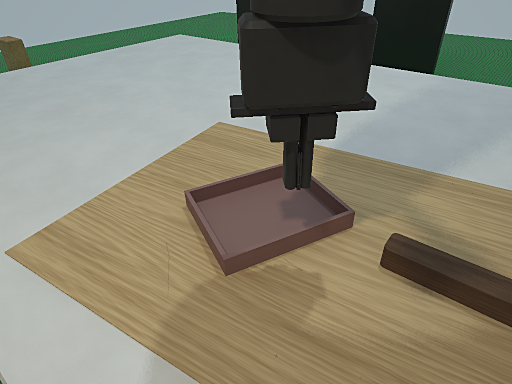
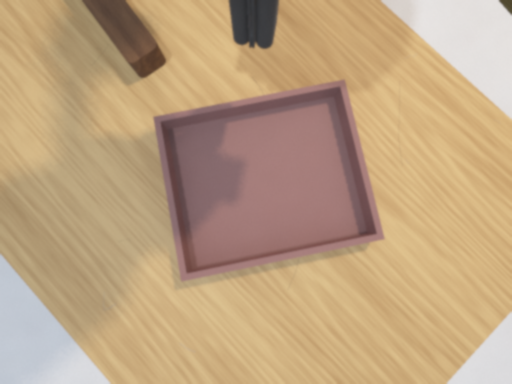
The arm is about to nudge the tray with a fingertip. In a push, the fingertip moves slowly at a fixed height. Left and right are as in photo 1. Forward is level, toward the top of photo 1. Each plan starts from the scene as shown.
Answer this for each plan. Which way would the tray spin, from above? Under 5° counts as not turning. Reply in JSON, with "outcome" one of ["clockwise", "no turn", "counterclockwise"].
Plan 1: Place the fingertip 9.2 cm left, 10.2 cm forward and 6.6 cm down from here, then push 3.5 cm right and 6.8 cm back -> {"outcome": "counterclockwise"}
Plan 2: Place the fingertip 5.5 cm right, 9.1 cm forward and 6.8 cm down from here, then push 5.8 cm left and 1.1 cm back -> {"outcome": "counterclockwise"}
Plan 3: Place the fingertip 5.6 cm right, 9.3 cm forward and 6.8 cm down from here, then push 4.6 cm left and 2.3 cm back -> {"outcome": "no turn"}
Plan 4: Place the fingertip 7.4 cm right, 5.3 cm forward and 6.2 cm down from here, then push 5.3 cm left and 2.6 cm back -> {"outcome": "clockwise"}
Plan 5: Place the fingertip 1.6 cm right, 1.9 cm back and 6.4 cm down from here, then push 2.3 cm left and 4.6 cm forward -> {"outcome": "no turn"}
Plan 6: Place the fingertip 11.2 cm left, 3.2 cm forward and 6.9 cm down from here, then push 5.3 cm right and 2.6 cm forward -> {"outcome": "clockwise"}
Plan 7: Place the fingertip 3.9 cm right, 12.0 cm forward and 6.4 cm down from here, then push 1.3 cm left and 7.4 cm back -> {"outcome": "clockwise"}
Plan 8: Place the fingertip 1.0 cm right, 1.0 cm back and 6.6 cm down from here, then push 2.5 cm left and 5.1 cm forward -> {"outcome": "no turn"}
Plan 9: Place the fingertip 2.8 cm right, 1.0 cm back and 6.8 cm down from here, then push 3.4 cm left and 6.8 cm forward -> {"outcome": "counterclockwise"}
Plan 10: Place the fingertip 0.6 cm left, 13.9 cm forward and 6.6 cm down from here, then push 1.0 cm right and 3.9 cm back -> {"outcome": "clockwise"}
